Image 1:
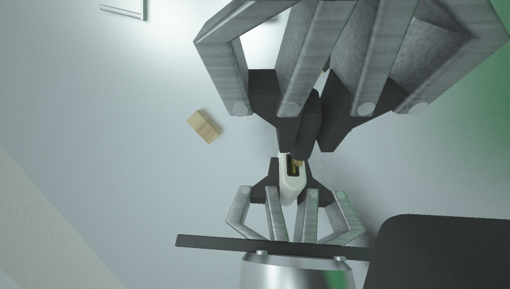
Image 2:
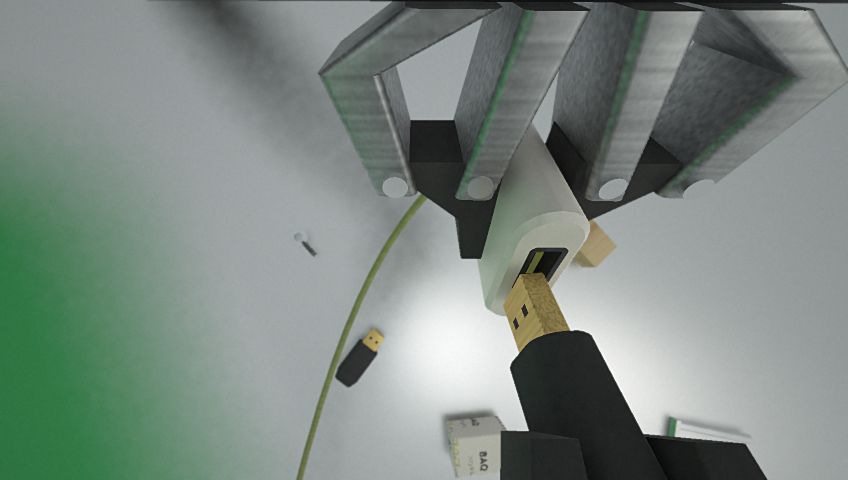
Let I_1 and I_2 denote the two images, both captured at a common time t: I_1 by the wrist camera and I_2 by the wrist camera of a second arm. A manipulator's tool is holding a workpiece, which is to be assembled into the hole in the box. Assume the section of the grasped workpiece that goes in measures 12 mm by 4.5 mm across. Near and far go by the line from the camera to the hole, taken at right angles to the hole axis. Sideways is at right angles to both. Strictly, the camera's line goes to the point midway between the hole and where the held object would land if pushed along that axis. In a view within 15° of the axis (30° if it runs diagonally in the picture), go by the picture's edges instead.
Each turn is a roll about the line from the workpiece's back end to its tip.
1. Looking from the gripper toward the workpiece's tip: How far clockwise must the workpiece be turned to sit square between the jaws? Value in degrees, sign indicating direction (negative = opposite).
-5
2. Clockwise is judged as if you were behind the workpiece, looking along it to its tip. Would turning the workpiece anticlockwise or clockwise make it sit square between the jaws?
Anticlockwise
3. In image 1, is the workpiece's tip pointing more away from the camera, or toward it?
Away
